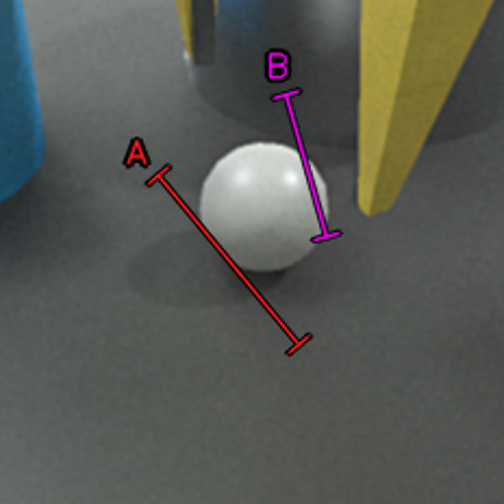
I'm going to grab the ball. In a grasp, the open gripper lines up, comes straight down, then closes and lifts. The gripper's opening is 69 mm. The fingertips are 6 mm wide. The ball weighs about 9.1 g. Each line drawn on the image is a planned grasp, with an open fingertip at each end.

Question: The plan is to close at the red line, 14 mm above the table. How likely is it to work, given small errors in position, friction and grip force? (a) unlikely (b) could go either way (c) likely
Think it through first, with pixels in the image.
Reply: Open fingertips: (158, 175) and (298, 344)
Way in: clear.
The fingers overlap it by 8 mm from their tips.
They only catch its edge, so the first finger pushes it aside.
Answer: a
